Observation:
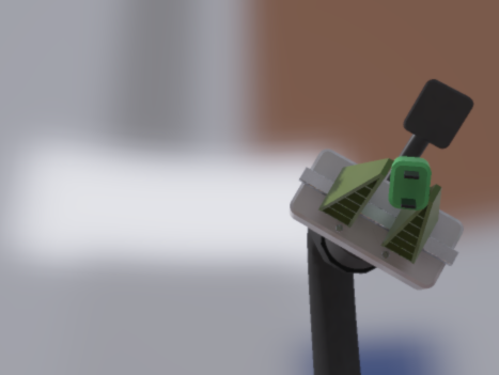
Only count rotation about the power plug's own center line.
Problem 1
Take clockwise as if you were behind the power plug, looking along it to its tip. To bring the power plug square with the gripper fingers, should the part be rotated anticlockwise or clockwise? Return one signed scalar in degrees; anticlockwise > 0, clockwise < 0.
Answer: +25

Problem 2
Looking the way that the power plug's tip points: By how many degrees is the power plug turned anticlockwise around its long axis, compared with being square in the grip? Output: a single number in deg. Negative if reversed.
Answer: -25

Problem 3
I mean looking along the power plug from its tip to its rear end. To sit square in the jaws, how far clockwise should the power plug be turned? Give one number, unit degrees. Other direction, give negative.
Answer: +25
